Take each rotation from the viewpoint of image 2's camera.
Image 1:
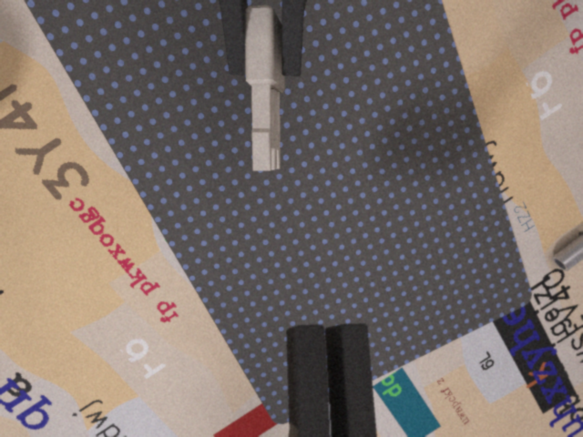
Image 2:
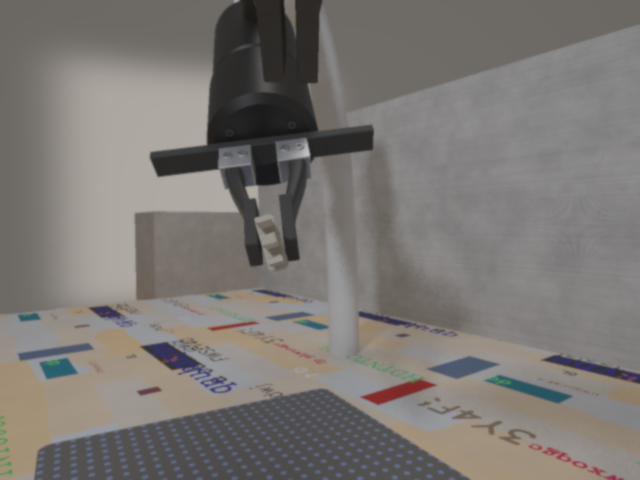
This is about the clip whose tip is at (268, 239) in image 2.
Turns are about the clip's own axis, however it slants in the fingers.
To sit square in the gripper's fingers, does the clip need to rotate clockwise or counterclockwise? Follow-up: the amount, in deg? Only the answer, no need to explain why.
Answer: Clockwise, 9°
